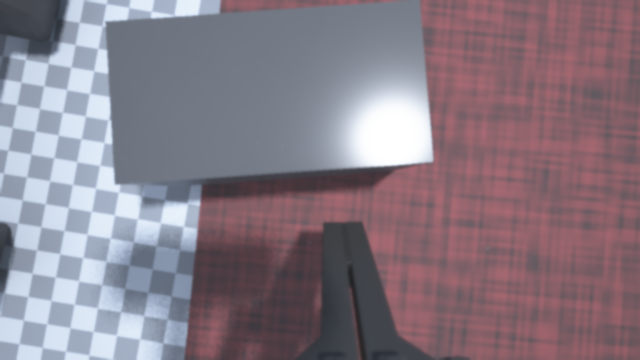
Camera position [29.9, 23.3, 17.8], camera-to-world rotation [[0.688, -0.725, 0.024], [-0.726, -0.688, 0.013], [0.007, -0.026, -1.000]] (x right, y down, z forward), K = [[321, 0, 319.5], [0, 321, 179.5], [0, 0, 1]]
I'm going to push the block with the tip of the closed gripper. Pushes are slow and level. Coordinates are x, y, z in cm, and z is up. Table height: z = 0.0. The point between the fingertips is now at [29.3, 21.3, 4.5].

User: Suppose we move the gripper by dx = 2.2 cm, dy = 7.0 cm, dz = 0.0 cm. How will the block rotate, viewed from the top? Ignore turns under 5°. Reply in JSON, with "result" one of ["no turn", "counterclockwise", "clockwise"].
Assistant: {"result": "no turn"}

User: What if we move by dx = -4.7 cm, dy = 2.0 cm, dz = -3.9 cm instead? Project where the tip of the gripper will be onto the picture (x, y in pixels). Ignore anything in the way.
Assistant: [249, 261]

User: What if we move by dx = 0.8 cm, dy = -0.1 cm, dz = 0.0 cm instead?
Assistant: [358, 221]

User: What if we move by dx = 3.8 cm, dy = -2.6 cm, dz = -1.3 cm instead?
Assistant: [440, 206]

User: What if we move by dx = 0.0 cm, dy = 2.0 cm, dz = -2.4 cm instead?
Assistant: [309, 198]
